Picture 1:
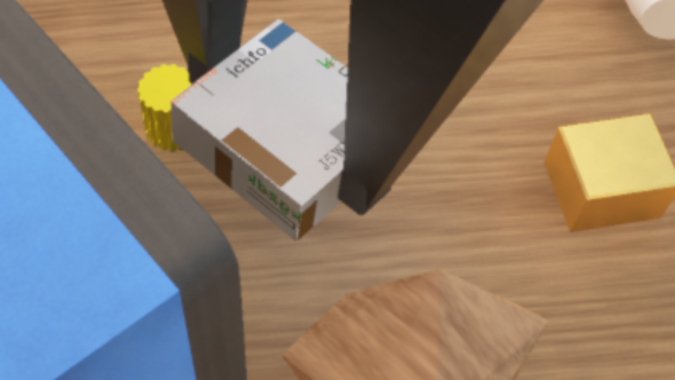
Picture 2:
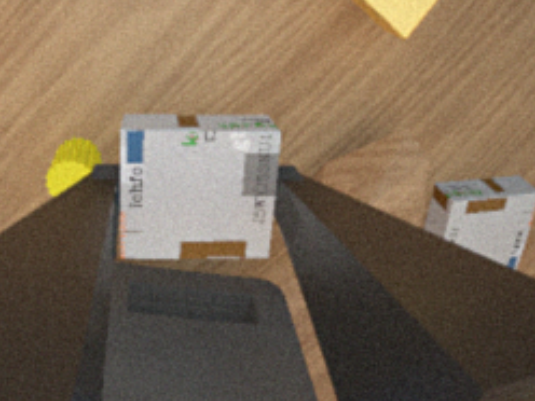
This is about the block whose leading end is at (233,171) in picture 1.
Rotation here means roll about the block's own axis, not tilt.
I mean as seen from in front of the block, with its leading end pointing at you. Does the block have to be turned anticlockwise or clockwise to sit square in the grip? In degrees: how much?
0°
